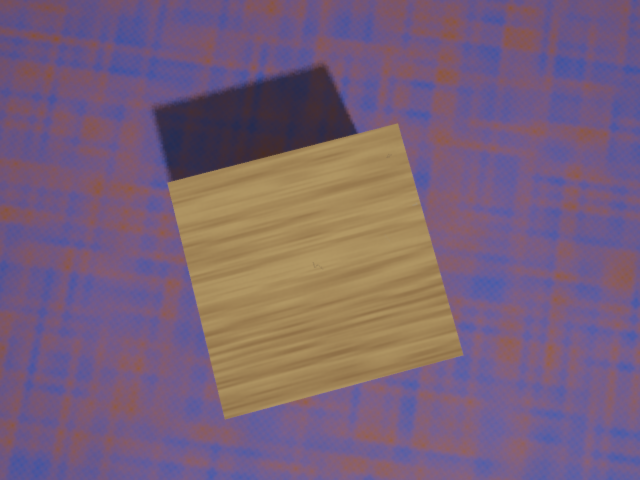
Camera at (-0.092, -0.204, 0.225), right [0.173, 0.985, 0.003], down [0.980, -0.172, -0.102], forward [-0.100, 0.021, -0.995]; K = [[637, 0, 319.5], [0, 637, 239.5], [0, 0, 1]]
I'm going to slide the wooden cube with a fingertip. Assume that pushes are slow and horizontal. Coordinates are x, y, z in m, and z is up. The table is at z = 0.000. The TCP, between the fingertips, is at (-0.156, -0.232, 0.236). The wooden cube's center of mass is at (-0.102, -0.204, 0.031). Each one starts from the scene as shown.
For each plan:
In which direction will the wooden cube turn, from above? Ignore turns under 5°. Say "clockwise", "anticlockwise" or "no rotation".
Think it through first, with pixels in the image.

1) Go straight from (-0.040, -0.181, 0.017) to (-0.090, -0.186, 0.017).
Center of mass: (314, 273)
Path: (418, 457) to (376, 302)
Looking along the push, its line passes 0.017 m right of the center of mass.
Pushing on the right turns it counterclockwise.
Answer: anticlockwise

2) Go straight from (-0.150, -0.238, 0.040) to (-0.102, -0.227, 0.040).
Center of mass: (314, 273)
Path: (174, 133) to (234, 285)
Looking along the push, its line passes 0.023 m right of the center of mass.
Pushing on the right turns it counterclockwise.
Answer: anticlockwise

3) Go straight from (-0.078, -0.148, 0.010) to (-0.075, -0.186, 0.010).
Center of mass: (314, 273)
Path: (490, 319) to (380, 348)
Looking along the push, its line passes 0.029 m left of the center of mass.
Pushing on the left turns it clockwise.
Answer: clockwise

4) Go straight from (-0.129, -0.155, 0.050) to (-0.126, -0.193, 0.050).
Center of mass: (314, 273)
Path: (468, 144) to (336, 179)
Looking along the push, its line passes 0.023 m right of the center of mass.
Pushing on the right turns it counterclockwise.
Answer: anticlockwise
